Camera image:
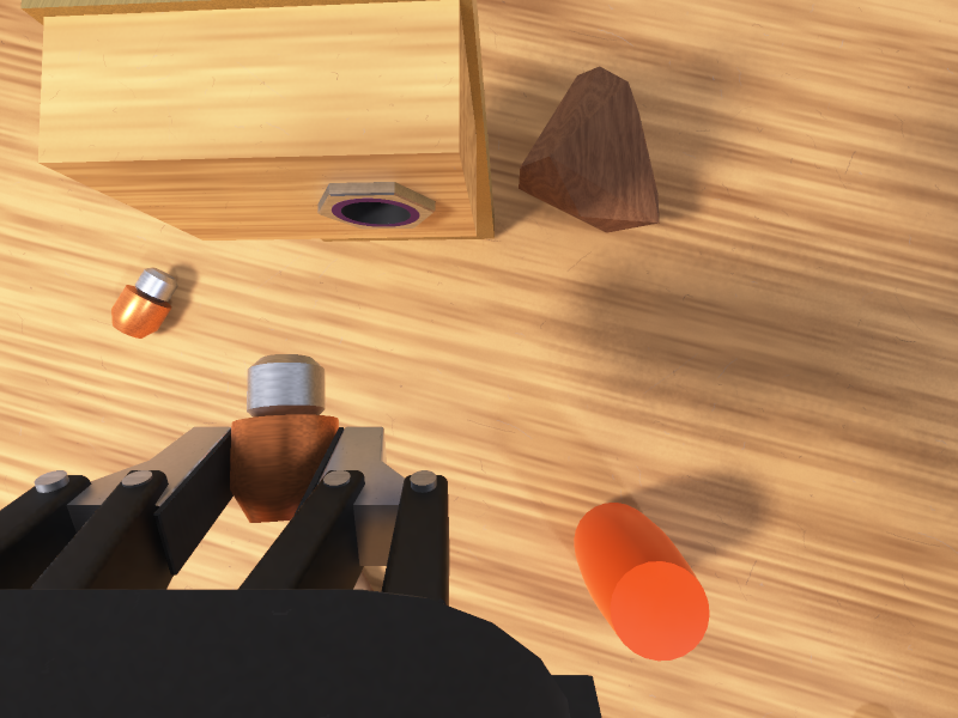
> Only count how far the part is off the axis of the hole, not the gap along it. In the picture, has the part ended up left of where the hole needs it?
Yes
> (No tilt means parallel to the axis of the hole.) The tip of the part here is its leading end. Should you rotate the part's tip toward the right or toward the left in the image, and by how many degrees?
Toward the right, 1.6°
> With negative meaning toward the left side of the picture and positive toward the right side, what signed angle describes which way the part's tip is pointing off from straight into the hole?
-1.6°
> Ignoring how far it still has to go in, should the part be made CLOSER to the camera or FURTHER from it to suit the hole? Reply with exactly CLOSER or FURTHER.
FURTHER
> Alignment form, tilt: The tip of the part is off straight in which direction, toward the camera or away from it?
The tip is off straight by 10.7° away from the camera.
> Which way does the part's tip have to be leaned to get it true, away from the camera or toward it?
Toward
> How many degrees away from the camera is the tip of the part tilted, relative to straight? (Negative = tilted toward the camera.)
10.7°
